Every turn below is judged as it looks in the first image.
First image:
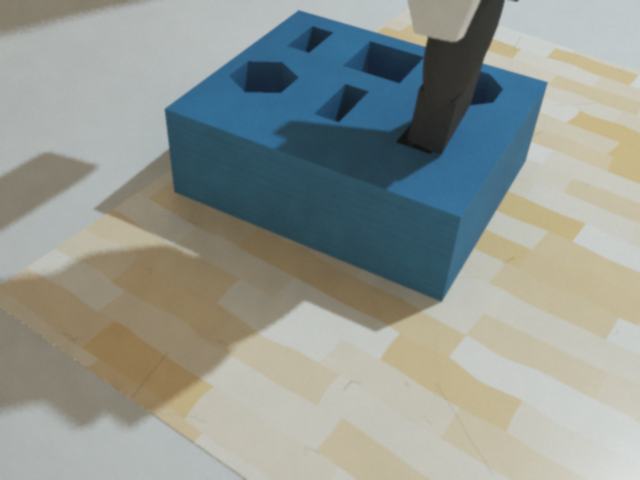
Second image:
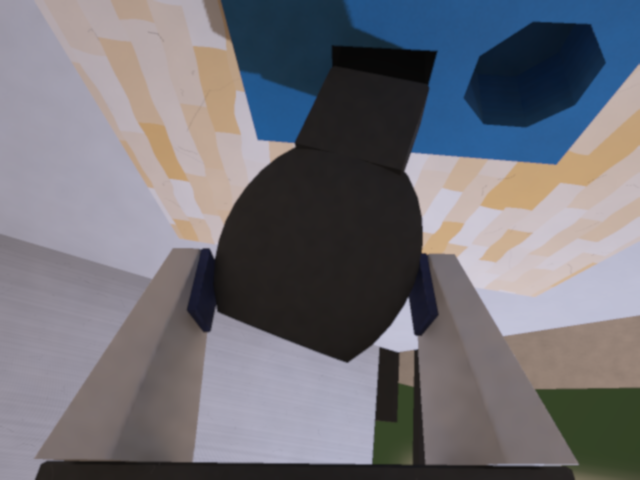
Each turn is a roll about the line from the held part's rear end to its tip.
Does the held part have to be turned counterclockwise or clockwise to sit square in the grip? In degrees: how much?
7 degrees clockwise

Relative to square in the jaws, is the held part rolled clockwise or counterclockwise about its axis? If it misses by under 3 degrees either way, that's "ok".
Counterclockwise
